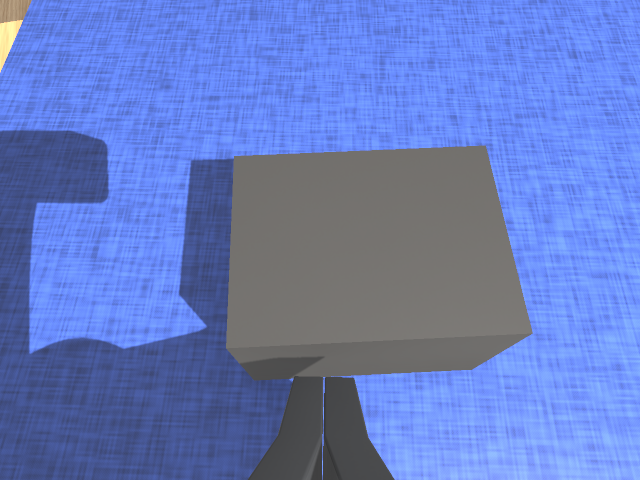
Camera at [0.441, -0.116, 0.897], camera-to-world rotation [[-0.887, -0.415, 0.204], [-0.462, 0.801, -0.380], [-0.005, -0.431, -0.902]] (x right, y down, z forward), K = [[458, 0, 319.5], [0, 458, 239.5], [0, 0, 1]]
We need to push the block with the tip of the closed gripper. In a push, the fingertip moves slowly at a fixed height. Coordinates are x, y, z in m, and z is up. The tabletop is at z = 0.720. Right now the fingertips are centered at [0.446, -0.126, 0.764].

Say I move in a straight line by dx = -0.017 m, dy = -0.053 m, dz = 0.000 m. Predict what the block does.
It slides, and turns counterclockwise by about 25° (seen from above).
